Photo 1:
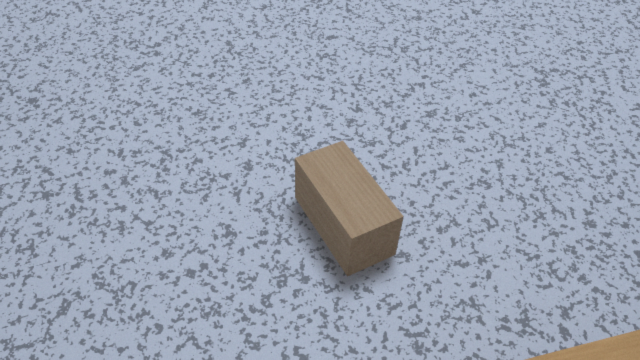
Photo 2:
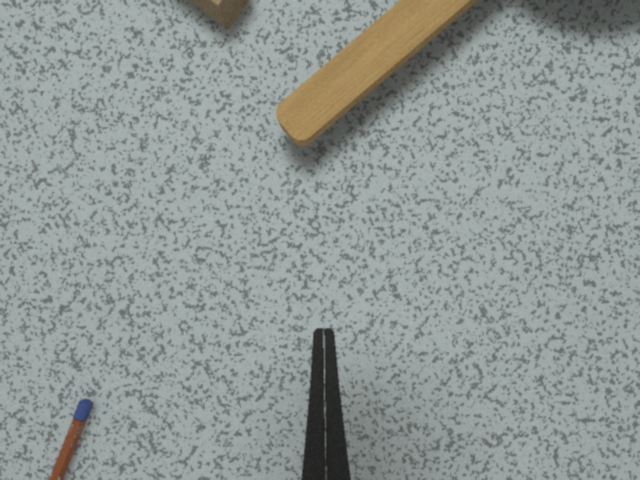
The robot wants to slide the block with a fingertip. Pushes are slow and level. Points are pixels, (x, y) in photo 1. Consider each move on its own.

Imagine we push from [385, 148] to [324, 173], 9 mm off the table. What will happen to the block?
It slides, and turns counterclockwise by about 55° (seen from above).

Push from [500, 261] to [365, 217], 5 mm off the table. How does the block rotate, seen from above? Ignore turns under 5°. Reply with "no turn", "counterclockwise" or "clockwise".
clockwise

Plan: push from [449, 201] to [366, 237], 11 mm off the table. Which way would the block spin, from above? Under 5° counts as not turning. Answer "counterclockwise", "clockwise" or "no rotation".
clockwise
